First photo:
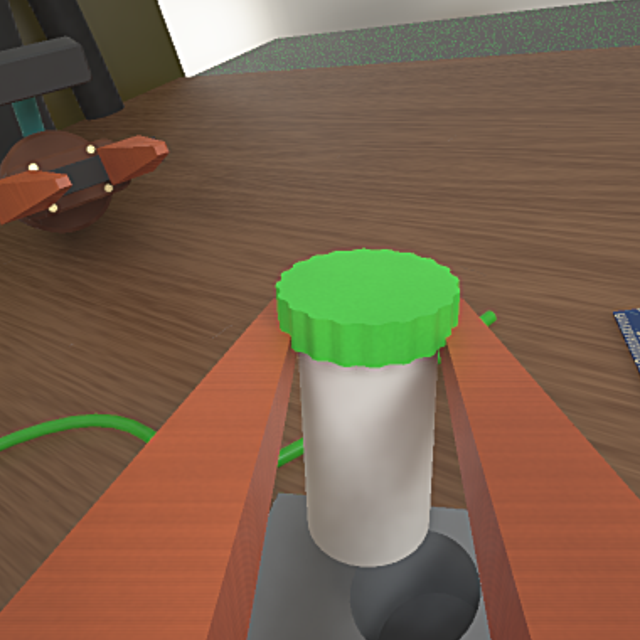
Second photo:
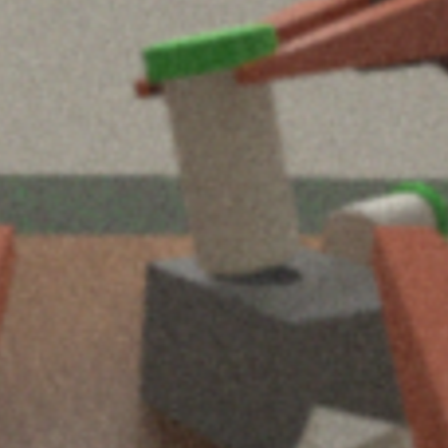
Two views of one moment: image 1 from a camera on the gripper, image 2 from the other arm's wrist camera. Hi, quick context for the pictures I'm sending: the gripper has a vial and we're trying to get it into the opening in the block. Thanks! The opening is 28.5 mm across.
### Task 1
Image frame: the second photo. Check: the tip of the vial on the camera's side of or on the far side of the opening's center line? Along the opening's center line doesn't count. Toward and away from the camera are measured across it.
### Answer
camera's side
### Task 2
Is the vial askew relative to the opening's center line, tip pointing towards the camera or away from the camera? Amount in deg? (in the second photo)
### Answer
0°
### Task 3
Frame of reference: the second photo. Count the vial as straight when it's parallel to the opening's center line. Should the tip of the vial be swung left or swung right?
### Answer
It should be swung left.
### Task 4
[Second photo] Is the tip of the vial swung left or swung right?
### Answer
It's swung right.
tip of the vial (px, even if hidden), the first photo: [368, 519]
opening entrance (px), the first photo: [414, 588]
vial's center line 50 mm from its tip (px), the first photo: [368, 328]
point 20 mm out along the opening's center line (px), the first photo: [395, 531]
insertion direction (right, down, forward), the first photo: [0.22, 0.83, 0.52]
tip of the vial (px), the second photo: [250, 261]
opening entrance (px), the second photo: [252, 272]
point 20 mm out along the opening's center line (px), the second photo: [257, 201]
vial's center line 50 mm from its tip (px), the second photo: [214, 74]
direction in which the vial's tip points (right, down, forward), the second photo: [0.19, 0.97, 0.16]
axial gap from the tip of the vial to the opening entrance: 6.8 mm
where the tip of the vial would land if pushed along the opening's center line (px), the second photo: [248, 286]
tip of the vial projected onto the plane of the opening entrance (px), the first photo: [374, 537]
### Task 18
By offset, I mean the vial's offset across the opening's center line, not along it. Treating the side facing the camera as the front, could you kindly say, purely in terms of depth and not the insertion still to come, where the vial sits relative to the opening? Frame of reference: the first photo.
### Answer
Behind it
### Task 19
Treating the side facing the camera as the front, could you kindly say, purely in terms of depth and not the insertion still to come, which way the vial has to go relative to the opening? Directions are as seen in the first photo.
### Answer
Toward the front
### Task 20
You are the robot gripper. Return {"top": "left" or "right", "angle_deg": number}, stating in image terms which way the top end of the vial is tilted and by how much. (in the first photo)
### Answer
{"top": "right", "angle_deg": 14}
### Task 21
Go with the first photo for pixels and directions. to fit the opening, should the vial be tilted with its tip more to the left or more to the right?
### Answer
right
